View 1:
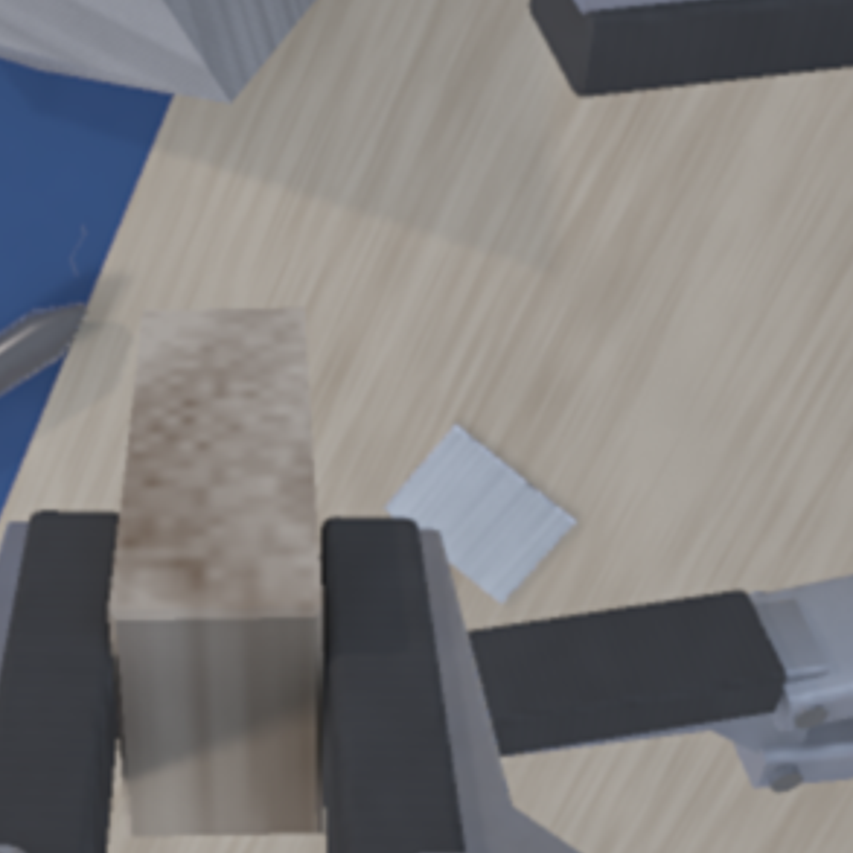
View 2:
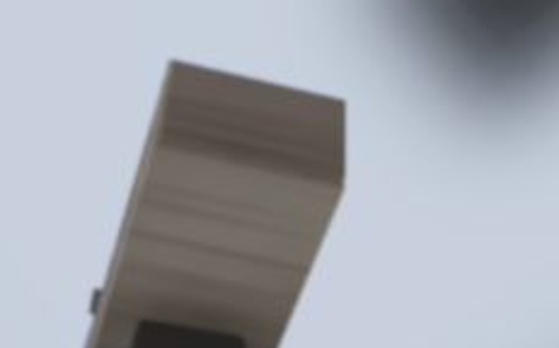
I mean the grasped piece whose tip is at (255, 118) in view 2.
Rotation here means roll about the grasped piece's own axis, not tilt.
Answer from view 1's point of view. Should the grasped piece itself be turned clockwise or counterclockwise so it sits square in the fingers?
clockwise
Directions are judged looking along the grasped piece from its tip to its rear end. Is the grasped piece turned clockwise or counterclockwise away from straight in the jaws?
clockwise
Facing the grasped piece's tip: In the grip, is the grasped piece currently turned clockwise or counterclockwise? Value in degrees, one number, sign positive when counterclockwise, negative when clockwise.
-3
